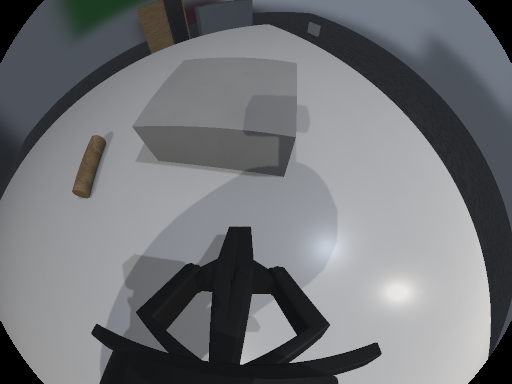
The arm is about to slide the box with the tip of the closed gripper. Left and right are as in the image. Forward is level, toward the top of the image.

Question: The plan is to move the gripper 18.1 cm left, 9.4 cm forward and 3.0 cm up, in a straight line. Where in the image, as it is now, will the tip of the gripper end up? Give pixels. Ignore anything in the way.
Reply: (85, 128)

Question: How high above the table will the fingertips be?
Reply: 5.3 cm

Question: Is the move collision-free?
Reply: Yes.
